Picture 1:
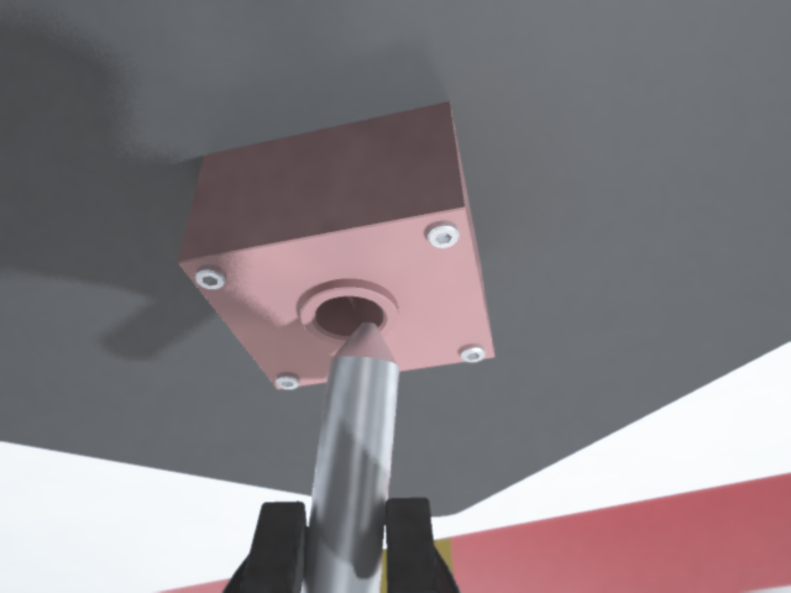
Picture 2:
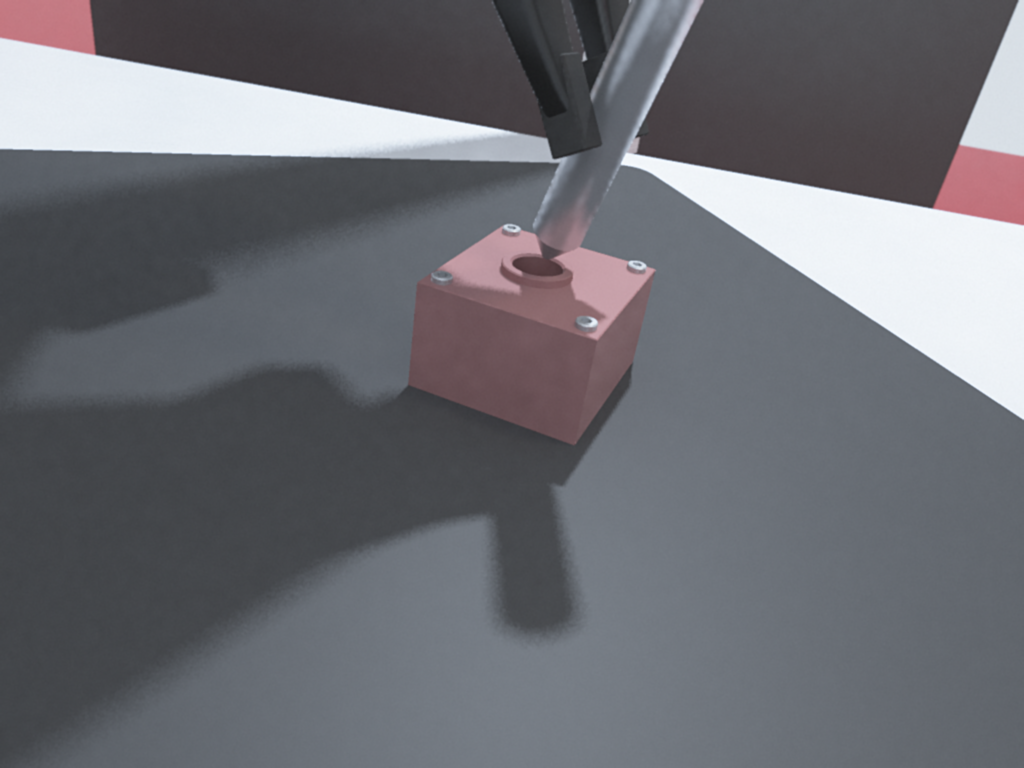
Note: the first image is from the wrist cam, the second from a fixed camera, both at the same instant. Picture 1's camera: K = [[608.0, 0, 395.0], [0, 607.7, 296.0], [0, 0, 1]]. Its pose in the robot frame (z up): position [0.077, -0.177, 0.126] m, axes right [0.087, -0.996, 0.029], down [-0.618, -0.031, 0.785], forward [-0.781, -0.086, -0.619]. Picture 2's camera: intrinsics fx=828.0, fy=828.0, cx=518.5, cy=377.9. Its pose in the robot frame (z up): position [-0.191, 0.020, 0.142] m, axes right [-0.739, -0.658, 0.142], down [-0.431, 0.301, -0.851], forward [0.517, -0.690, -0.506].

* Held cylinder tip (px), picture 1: (368, 324)
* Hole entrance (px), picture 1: (349, 319)
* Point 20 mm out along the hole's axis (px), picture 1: (347, 392)
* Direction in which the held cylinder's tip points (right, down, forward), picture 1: [0.09, -0.94, 0.33]
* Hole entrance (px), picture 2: (538, 264)
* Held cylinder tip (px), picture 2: (546, 255)
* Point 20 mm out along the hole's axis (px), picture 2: (547, 205)
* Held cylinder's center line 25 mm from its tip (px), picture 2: (575, 195)
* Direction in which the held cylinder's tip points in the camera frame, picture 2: [-0.32, 0.63, 0.71]
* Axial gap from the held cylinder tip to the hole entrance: 2 mm
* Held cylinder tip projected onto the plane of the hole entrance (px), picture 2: (545, 261)
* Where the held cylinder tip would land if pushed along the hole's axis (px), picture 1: (368, 318)
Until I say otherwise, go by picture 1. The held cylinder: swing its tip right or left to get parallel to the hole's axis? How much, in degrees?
6° left
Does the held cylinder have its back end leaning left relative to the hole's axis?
Yes
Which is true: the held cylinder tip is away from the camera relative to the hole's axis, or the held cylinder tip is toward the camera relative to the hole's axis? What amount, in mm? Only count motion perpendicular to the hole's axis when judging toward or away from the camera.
0 mm
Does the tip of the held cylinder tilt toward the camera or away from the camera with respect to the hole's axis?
Toward
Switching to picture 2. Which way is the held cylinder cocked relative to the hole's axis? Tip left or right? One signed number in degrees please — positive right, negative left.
-12
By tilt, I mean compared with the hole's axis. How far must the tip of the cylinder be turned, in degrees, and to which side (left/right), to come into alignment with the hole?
12 degrees, right
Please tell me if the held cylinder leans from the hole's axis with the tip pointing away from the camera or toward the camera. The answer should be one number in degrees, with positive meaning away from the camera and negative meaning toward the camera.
16
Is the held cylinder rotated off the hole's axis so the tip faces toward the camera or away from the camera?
Away
